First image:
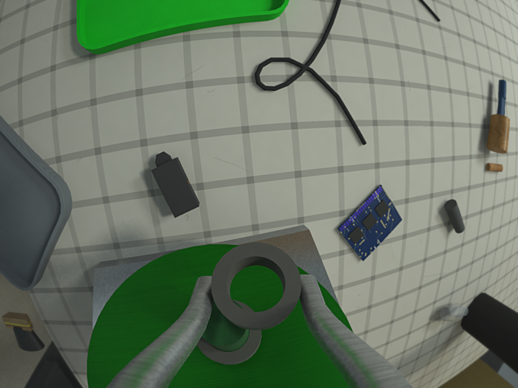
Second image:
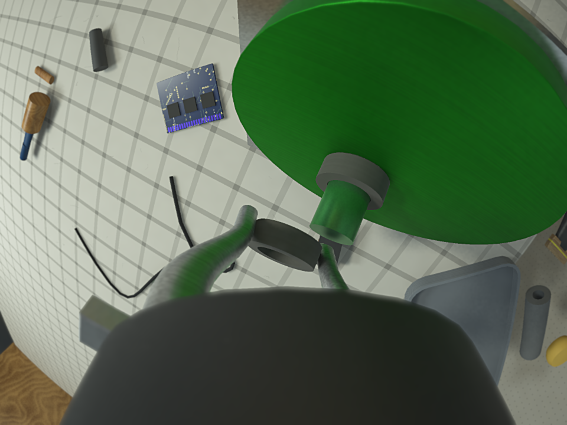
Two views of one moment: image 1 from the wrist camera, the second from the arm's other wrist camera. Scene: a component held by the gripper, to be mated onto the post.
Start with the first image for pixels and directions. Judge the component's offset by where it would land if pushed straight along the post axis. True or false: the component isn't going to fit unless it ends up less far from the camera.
True

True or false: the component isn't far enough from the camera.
False

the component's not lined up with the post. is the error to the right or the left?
to the right

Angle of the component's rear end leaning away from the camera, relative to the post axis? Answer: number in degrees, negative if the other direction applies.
-5
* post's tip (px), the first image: [221, 321]
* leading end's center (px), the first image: [256, 290]
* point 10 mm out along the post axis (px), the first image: [218, 315]
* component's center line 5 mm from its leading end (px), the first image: [256, 286]
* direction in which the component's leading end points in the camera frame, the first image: [-0.01, 0.56, 0.83]
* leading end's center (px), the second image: [288, 235]
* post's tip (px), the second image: [331, 235]
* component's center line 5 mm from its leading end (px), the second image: [283, 246]
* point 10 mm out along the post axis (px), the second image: [321, 258]
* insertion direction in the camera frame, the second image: [0.42, -0.88, 0.22]
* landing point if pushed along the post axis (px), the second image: [294, 222]
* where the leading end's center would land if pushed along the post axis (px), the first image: [256, 295]
